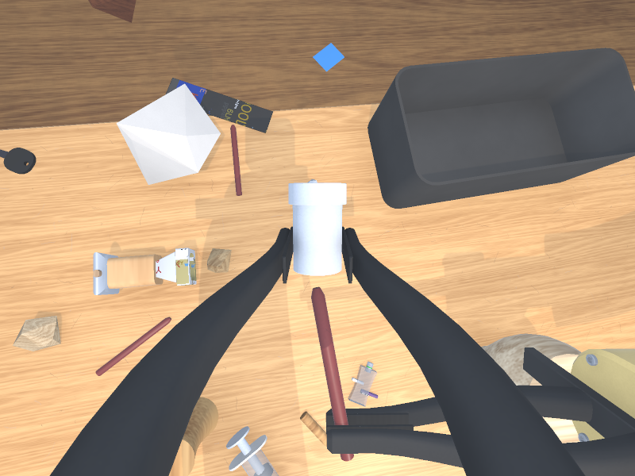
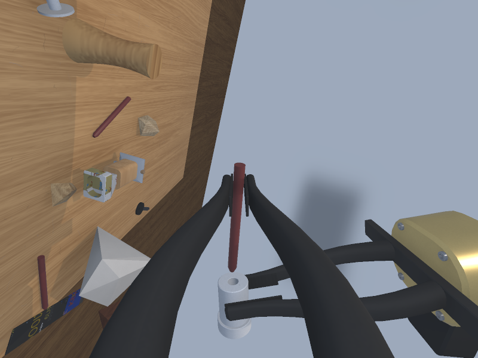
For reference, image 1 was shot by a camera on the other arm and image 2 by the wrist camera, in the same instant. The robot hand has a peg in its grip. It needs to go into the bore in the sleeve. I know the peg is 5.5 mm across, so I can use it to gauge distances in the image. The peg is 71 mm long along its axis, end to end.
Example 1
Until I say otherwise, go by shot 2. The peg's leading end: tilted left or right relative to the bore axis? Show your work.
Leading end at (232, 270)
50 mm back along its center line: (237, 201)
If it were straight, that would be at (228, 193)
The difference has a component of 7.7 px right
At about 1.84 px/mm, that's 7.7 / 1.84 = 4.2 mm
Its tail end leans asin(4.2 / 50) = 5° that way, so its leading end points left
Answer: Left

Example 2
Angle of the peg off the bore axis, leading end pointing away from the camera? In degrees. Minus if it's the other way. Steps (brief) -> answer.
If it were straight, the peg would be seen about 54° from end-on
It's seen about 43° from end-on
Its tail end leans 54 - 43 = 11° toward the camera, so its leading end points away from the camera
Answer: +11

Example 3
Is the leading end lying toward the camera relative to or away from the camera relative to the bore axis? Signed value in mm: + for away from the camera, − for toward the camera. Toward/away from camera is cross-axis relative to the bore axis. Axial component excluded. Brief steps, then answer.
Shot 2: leading end at (232, 270), bore at (232, 281)
Shot 1: leading end at (316, 287), bore at (317, 269)
Let g be the gap along the axis, d the offset away from shot 2's camera, and s the offset to the right in shot 2
s ≈ -0.3 mm
In shot 2 it looks 6.2 mm out along the axis: 0.78 g + 0.62 d = 6.2
In shot 1 it looks -0.5 mm across the axis (right is positive): -1.0 d - 0.05 s = -0.5
Solving: g = 7.5 mm, d = 0.5 mm
Answer: +0.5
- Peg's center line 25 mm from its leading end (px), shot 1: (327, 348)
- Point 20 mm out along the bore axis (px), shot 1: (317, 318)
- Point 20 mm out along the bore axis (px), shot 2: (231, 253)
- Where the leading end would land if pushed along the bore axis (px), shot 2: (232, 280)
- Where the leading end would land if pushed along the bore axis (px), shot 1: (316, 269)

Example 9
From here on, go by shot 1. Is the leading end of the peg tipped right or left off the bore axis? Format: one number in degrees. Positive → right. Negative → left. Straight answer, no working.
-10

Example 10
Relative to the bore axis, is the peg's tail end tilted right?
Yes

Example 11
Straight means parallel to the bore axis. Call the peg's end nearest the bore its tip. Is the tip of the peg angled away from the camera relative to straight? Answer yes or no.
yes

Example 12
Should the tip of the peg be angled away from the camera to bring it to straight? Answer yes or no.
no
